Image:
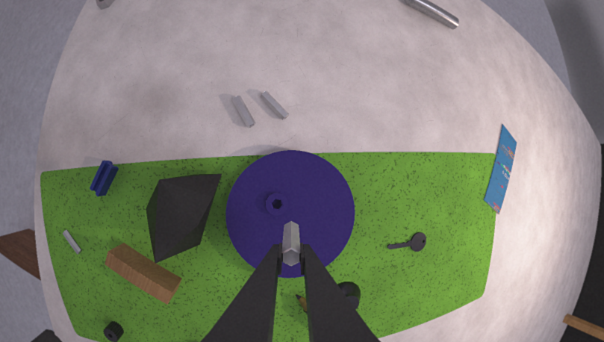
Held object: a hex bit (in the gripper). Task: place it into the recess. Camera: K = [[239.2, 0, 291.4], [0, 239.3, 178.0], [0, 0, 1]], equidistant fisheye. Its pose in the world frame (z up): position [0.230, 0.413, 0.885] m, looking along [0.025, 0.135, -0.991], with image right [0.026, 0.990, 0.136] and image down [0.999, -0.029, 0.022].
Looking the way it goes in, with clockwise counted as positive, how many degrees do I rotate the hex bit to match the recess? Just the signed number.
-17

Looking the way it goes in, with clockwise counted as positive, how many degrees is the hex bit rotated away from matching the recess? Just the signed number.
+17

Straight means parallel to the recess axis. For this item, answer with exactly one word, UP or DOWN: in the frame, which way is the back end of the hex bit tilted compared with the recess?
DOWN

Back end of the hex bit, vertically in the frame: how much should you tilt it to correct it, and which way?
9°, up

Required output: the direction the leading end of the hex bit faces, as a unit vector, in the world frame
[-0.15, 0.14, -0.98]

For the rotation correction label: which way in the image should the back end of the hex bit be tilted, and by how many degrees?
Right, 8°

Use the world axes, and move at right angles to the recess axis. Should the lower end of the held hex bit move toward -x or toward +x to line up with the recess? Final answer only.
-x

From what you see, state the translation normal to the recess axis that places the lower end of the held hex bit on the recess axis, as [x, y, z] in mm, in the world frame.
[-2.5, -1.5, 0.0]

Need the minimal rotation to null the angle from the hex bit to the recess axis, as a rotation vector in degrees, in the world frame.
[-8, -9, 0]

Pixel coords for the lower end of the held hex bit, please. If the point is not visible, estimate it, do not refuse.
(291, 228)

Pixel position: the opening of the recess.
(276, 204)

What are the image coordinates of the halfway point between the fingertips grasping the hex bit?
(291, 250)

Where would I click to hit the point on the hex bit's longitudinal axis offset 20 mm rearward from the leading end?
(291, 243)

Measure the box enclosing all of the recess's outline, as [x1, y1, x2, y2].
[271, 199, 282, 209]

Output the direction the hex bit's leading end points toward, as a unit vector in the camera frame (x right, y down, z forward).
[0.00, -0.17, 0.98]

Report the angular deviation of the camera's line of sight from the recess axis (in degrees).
9

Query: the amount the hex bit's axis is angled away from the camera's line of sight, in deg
22

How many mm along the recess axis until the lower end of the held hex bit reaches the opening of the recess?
Unclear when looking along the axis: probably 82 to 105 mm. A side view would help.

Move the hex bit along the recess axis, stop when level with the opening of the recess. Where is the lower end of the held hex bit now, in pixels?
(278, 206)
